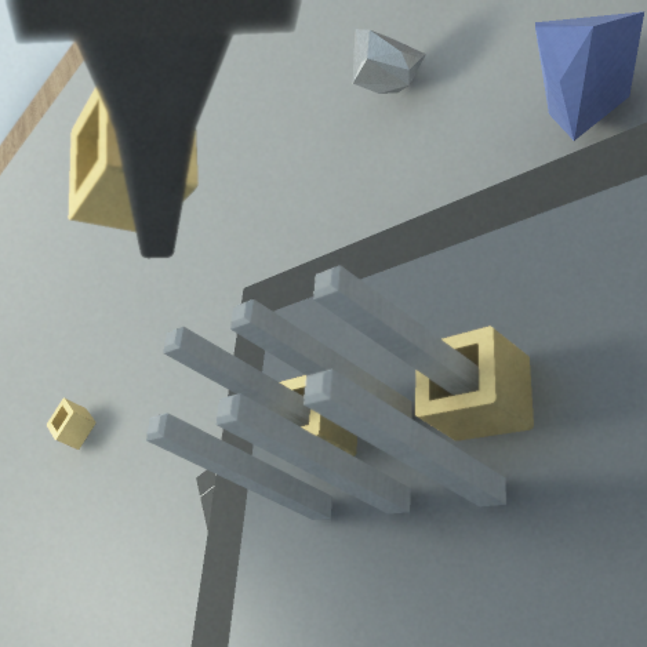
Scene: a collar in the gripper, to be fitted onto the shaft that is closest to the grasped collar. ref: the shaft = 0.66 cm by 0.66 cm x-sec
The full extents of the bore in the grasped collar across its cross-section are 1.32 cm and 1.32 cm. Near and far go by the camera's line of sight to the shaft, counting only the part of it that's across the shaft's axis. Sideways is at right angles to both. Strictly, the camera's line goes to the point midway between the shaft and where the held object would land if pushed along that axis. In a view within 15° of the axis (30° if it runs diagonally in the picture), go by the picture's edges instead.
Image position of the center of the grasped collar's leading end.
[172, 166]

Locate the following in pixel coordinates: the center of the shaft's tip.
[323, 279]

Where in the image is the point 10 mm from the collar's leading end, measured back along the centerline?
[124, 155]

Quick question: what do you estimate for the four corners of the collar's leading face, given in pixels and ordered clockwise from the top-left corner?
[195, 89], [199, 186], [151, 237], [150, 148]

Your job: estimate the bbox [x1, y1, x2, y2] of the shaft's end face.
[314, 268, 331, 291]

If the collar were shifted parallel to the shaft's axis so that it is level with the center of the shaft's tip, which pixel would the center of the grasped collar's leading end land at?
[323, 273]

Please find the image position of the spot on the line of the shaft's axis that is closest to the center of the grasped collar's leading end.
[171, 172]

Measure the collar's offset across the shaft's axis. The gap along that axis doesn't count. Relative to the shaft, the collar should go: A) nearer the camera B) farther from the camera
A

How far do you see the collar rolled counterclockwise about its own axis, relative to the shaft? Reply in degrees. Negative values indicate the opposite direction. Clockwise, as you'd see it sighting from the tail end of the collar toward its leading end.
-1

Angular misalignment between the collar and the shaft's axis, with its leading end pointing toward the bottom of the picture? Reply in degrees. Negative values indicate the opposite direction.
-21

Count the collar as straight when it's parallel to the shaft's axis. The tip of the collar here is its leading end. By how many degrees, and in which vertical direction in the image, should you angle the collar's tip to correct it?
21° down

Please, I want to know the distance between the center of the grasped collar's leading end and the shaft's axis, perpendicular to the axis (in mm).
1.7 mm
